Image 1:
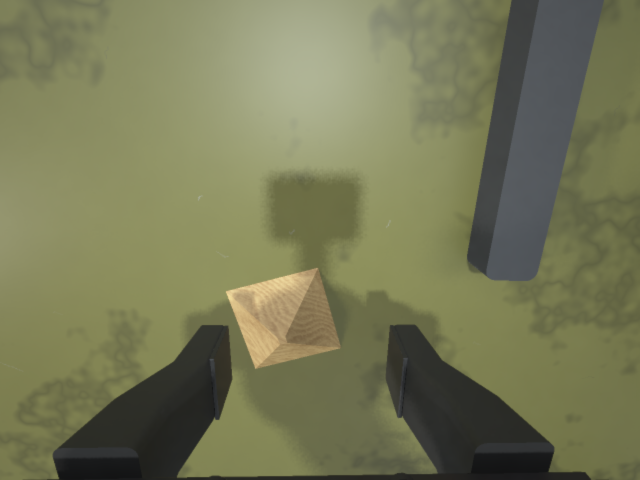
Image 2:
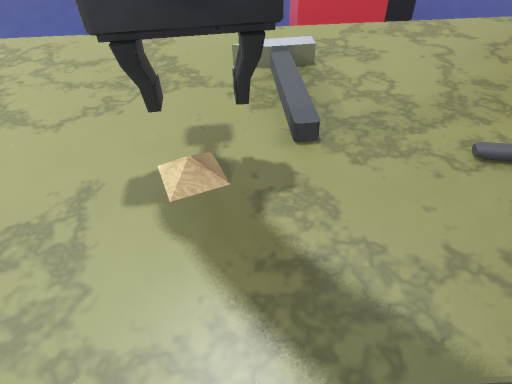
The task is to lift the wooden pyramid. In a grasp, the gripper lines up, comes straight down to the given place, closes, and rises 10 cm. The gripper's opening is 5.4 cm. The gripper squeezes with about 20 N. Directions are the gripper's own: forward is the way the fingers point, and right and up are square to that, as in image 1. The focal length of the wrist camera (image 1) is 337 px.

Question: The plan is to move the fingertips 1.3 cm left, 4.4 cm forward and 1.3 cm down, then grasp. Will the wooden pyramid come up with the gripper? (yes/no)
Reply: no

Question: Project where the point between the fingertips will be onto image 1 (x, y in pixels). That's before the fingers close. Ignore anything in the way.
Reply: (283, 318)

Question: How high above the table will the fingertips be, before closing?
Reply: 1.0 cm

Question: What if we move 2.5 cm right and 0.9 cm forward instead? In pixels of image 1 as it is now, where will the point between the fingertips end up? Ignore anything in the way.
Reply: (377, 338)

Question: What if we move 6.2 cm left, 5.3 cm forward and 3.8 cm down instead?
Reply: (190, 353)

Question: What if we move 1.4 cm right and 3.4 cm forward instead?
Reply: (341, 304)

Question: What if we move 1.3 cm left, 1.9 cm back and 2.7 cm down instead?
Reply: (267, 464)
